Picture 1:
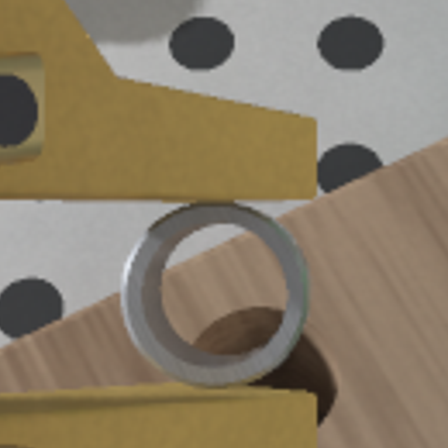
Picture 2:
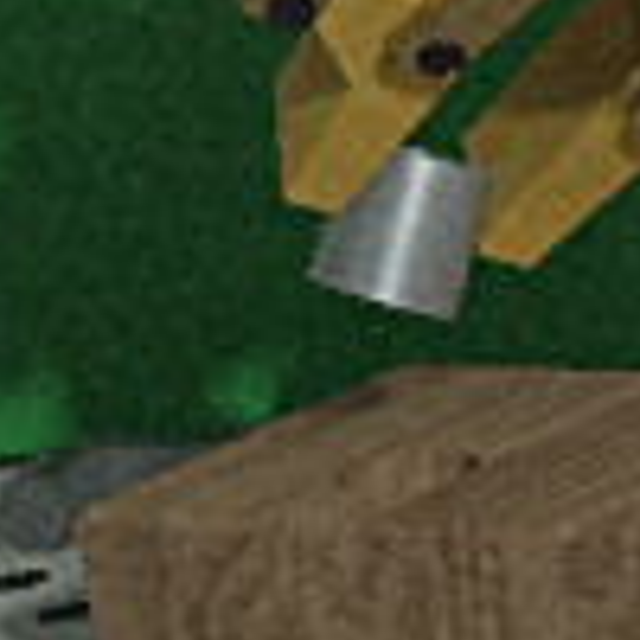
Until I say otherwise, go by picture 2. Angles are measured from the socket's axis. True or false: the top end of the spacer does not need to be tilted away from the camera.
True
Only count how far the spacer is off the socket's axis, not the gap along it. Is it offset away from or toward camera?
Toward
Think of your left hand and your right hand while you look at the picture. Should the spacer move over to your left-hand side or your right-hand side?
It should move over to the left-hand side.
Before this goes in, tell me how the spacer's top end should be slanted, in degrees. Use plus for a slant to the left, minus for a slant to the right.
+26°
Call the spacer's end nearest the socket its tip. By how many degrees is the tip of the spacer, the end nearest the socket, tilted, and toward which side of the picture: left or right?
26° to the left
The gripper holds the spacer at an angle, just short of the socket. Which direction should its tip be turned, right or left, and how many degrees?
Right, 26 degrees
